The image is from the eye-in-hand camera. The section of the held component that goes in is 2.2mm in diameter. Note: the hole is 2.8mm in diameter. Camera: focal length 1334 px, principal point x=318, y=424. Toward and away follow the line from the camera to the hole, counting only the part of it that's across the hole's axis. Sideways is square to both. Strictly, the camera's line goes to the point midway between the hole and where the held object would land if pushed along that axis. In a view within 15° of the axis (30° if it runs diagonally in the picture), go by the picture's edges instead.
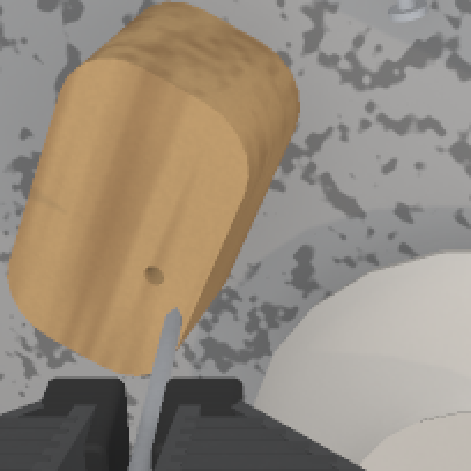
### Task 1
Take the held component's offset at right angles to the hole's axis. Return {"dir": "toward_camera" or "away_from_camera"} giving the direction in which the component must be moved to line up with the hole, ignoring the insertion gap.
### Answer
{"dir": "away_from_camera"}
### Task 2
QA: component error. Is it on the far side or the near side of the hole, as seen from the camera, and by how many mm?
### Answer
Near side, 5 mm
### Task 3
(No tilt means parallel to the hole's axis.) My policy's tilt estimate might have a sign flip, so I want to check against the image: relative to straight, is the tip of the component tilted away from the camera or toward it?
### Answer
The tip is tilted away from the camera.
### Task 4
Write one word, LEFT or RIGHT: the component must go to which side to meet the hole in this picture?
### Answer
LEFT
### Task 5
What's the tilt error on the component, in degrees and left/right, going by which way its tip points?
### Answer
9° left
